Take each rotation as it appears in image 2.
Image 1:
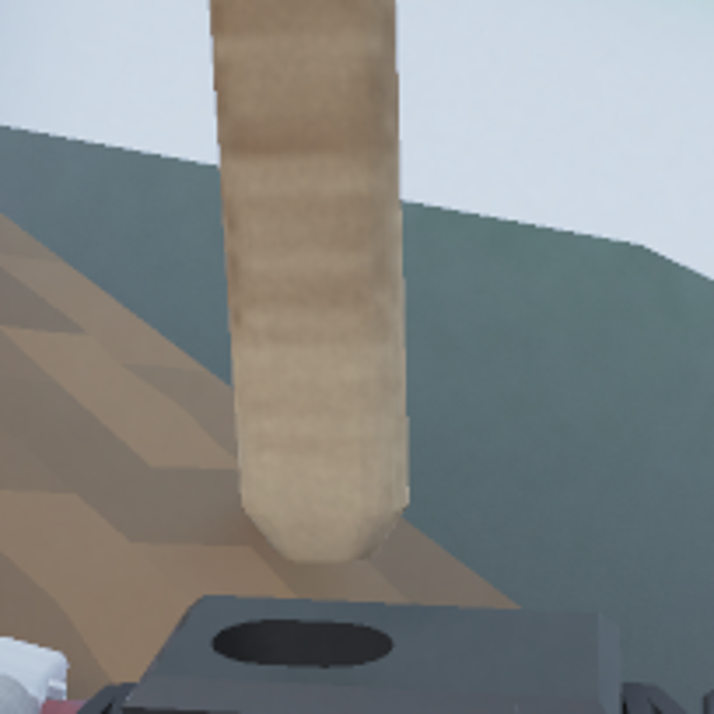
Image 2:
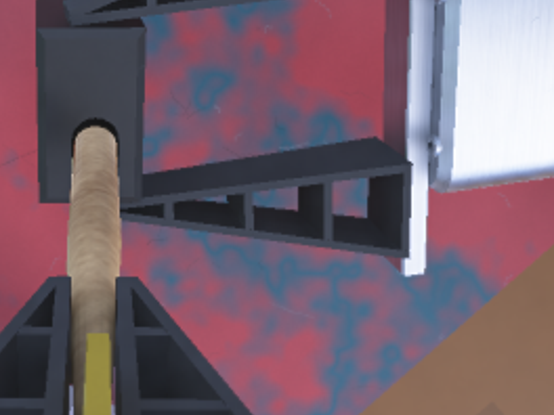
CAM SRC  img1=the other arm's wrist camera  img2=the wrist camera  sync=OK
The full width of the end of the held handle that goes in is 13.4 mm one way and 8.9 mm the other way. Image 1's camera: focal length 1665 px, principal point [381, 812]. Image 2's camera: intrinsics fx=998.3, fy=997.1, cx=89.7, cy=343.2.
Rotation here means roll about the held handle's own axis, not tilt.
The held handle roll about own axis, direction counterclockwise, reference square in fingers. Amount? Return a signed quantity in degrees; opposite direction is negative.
-2

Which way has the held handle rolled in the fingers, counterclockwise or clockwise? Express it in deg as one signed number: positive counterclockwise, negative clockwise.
-2
